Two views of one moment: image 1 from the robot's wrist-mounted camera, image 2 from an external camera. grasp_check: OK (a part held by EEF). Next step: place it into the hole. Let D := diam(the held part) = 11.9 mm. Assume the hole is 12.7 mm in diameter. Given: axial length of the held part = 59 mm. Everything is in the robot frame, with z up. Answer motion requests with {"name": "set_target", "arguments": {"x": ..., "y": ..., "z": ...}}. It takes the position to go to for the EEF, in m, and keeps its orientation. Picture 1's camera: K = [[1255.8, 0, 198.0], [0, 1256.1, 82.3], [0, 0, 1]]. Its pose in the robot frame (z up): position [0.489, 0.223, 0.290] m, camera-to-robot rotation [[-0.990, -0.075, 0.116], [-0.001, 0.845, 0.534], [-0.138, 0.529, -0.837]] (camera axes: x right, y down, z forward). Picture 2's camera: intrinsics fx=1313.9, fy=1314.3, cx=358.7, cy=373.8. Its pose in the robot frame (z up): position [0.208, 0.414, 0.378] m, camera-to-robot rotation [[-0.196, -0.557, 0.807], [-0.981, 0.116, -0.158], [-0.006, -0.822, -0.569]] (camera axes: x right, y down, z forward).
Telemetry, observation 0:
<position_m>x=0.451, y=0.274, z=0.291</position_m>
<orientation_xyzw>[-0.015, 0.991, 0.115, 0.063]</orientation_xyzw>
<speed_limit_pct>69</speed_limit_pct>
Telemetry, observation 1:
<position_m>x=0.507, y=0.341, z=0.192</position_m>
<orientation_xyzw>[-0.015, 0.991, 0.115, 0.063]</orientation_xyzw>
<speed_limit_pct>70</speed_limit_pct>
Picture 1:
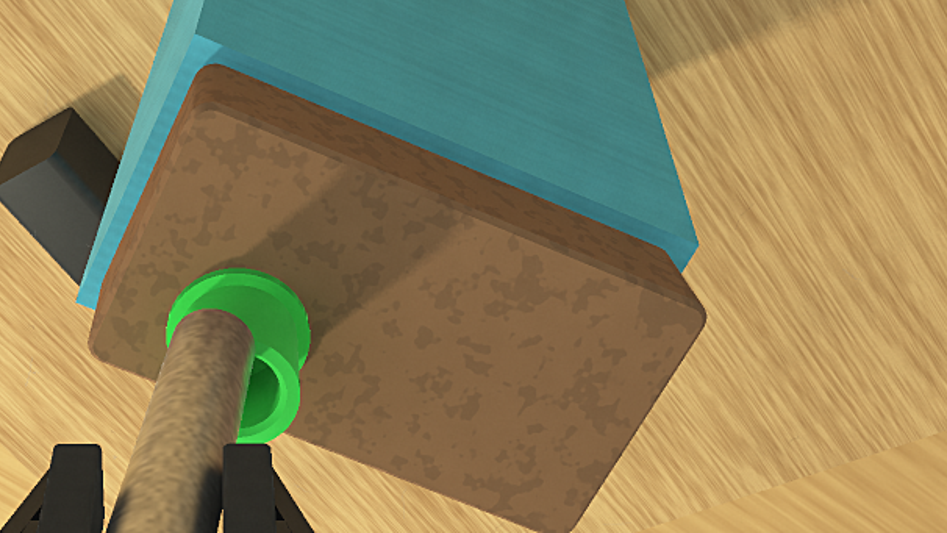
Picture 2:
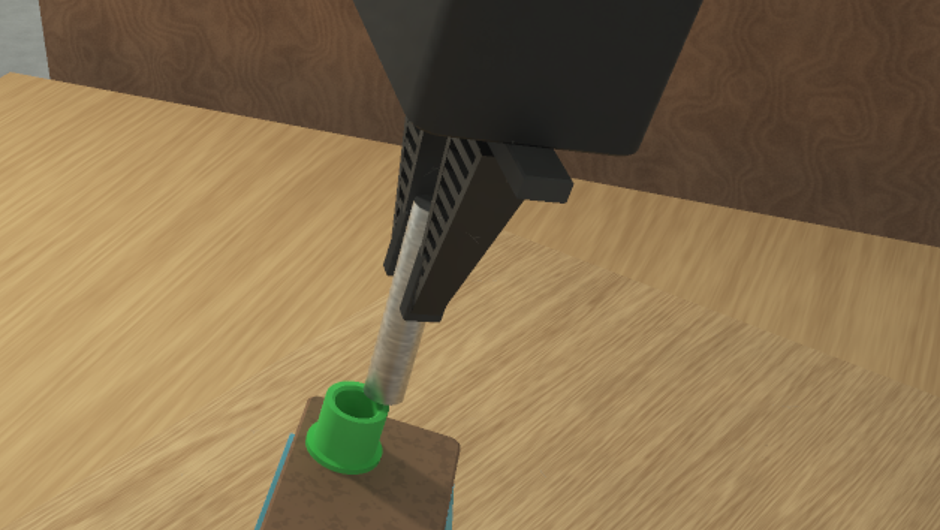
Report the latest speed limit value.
70%

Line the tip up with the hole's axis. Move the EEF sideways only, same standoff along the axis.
{"name": "set_target", "arguments": {"x": 0.503, "y": 0.349, "z": 0.194}}

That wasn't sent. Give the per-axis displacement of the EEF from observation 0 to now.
x=0.056, y=0.067, z=-0.099
